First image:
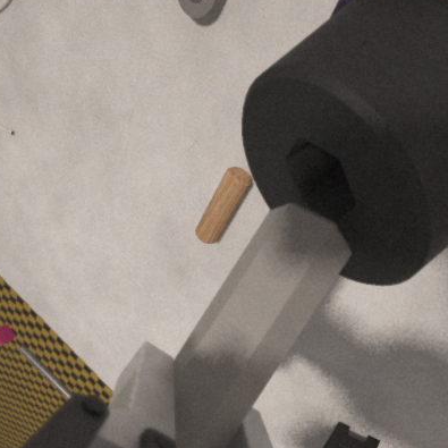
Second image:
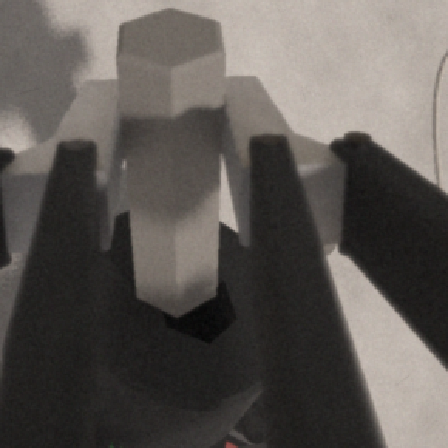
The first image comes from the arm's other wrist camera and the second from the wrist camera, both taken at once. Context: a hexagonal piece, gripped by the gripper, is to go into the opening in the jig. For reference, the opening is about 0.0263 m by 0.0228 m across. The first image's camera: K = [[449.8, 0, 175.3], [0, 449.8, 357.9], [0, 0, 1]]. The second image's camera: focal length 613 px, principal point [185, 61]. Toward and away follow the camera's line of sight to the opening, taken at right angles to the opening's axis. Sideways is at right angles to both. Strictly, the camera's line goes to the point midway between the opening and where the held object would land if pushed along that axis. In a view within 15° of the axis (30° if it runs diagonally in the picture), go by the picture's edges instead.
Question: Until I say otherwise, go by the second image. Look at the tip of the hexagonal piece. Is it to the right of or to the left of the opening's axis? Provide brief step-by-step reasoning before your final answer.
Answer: Tip at [176, 279], opening at [196, 301]
Gap along the axis ≈ 8.0 mm
Pushed straight in, it lands at [168, 294]
Its miss has a component of 27.9 px to the left
Scale that way ≈ 3.44 px/mm
Offset = 27.9 / 3.44 = 8.1 mm
Answer: left
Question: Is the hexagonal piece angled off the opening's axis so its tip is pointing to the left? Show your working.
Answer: Tip at [176, 279]
50 mm back along its center line: [173, 153]
If it were straight, that would be at [237, 159]
The difference has a component of 57.7 px to the left
At about 4.16 px/mm, that's 57.7 / 4.16 = 13.9 mm
Its tail end leans asin(13.9 / 50) = 16° that way, so its tip points to the right
Answer: no
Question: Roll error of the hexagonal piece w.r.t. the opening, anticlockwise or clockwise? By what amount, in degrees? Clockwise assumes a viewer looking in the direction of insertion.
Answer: 14 deg clockwise
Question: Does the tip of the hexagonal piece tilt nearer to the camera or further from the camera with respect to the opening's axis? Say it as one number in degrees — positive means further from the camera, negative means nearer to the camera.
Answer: 8
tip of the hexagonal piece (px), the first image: [312, 227]
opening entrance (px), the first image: [318, 182]
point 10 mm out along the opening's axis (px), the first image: [290, 205]
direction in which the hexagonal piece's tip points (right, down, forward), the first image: [0.54, -0.84, -0.03]
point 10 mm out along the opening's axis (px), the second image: [207, 282]
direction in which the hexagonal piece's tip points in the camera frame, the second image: [0.01, 0.81, 0.59]
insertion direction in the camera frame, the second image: [-0.30, 0.78, 0.55]
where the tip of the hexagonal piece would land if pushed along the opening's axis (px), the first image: [333, 209]
